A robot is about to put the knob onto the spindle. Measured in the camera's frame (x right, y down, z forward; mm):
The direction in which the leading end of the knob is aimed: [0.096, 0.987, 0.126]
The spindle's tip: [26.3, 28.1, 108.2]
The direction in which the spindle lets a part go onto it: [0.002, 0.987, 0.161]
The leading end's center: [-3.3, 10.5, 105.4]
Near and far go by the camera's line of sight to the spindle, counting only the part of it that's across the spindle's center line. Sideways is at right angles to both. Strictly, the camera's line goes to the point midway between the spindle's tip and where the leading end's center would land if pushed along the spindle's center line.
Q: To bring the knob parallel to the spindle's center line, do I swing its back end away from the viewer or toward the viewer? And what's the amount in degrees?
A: 1° toward
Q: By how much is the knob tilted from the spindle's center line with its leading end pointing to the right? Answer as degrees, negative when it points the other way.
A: 6
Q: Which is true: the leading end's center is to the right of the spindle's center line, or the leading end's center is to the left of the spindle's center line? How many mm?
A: 29.3 mm left
